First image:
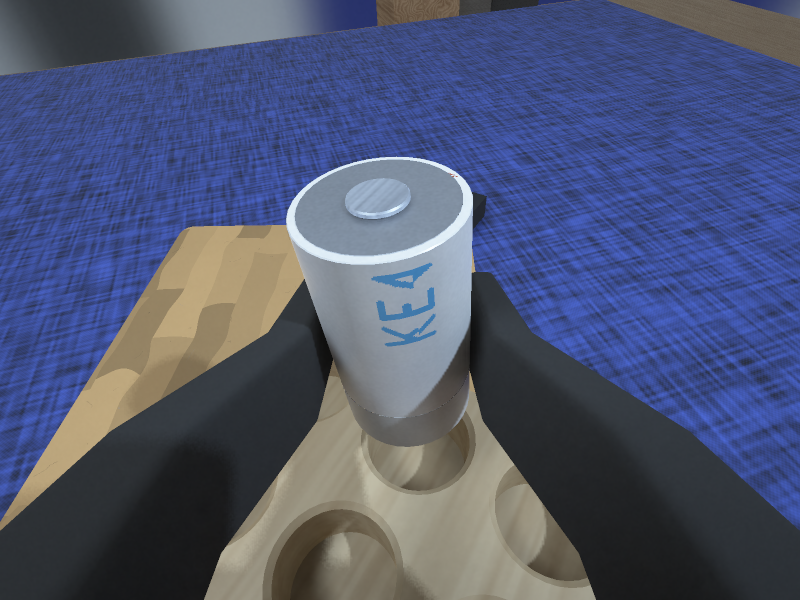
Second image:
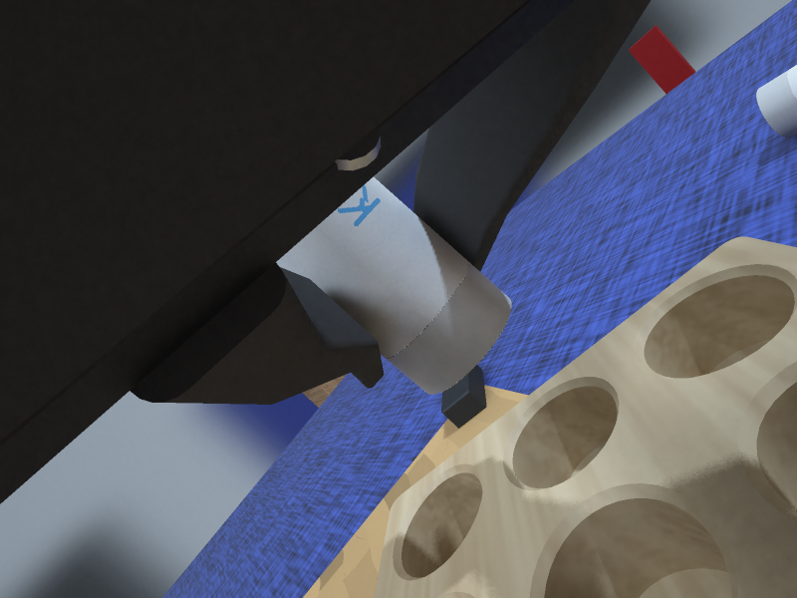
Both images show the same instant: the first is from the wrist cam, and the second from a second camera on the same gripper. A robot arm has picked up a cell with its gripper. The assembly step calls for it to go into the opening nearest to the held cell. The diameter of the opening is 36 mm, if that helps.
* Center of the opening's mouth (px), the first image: (418, 435)
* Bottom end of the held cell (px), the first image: (408, 390)
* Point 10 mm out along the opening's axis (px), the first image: (417, 421)
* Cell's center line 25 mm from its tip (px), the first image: (399, 332)
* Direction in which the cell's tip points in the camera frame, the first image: [0.10, 0.70, 0.71]
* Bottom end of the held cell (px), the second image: (466, 344)
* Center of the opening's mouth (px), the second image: (556, 429)
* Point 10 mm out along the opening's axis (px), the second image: (532, 406)
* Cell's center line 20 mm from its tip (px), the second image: (410, 295)
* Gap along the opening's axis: 38.4 mm
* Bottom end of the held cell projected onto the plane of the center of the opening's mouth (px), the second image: (564, 439)
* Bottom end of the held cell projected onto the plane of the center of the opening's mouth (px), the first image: (411, 451)
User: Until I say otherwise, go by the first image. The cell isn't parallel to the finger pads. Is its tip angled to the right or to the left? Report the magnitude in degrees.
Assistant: 6 degrees right
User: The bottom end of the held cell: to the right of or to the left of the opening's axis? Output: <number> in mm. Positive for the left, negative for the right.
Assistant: +2.4
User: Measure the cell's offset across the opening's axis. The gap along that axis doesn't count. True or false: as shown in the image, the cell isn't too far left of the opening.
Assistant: False
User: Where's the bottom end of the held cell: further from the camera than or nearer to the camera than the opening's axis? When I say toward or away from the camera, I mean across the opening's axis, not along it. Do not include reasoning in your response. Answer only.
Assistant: Nearer
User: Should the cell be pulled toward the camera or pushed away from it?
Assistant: pushed
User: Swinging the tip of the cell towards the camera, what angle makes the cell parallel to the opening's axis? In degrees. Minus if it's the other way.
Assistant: 0
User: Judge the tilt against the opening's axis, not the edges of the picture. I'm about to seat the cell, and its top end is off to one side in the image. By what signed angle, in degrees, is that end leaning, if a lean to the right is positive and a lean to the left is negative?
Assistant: -4°
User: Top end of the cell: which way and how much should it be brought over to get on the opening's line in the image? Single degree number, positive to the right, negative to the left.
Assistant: 4°
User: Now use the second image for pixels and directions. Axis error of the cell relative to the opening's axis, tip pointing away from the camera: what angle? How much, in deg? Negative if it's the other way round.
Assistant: +1
